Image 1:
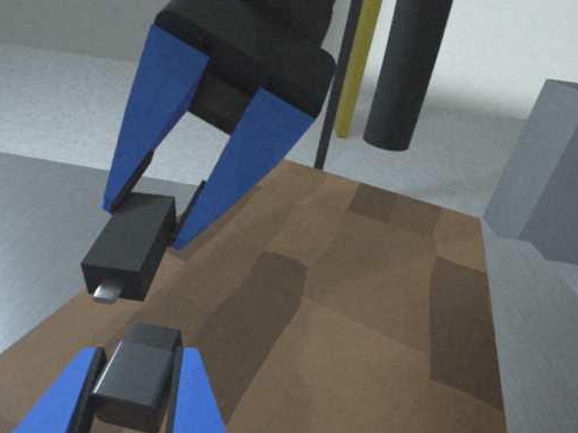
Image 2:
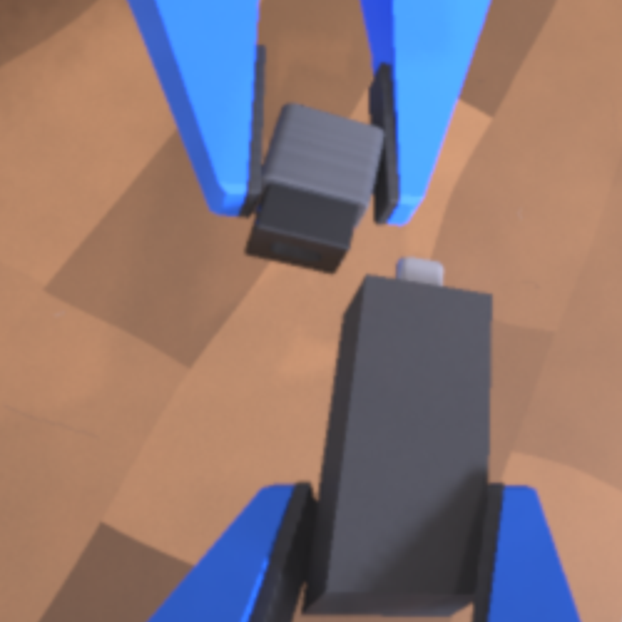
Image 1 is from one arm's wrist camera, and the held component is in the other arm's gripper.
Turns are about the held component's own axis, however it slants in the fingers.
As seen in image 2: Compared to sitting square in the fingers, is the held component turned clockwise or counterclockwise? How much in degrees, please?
clockwise, 26°
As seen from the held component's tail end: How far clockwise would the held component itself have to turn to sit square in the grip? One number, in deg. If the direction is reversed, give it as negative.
-26
